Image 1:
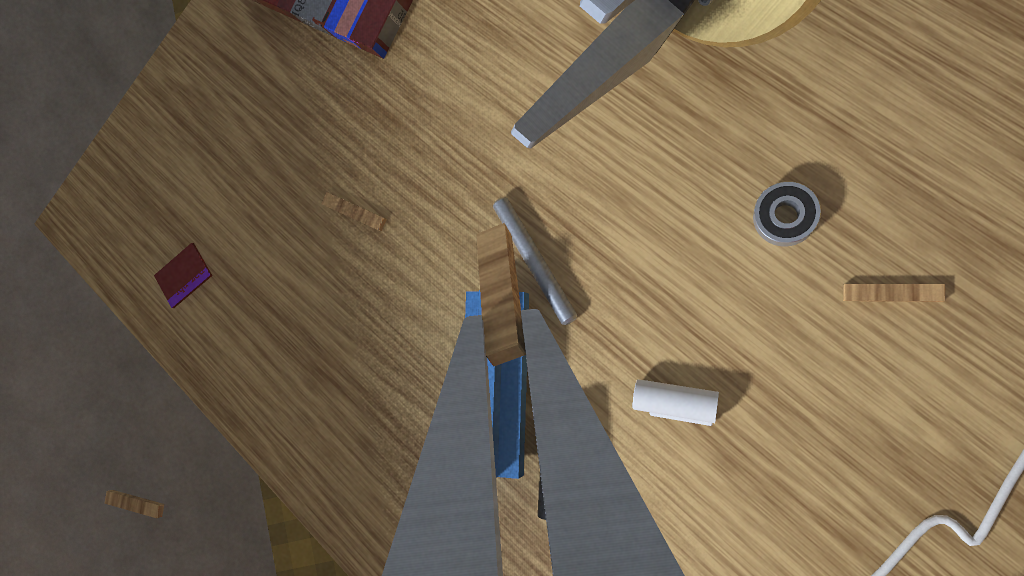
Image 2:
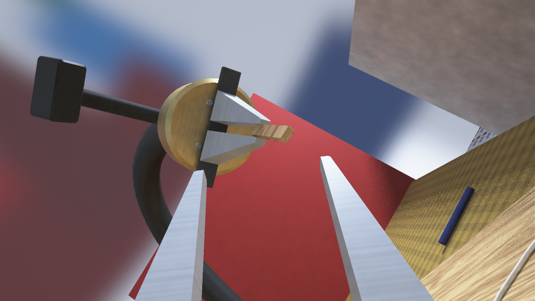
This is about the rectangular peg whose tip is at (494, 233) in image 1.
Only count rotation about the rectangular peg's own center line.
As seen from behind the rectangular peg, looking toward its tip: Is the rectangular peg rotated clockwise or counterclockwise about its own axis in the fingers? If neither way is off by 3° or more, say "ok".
Counterclockwise

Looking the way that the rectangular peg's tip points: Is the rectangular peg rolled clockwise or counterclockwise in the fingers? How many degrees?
Counterclockwise, 19.6°

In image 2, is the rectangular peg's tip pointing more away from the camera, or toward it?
Toward

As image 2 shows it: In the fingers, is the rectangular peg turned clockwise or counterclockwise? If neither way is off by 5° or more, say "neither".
Clockwise
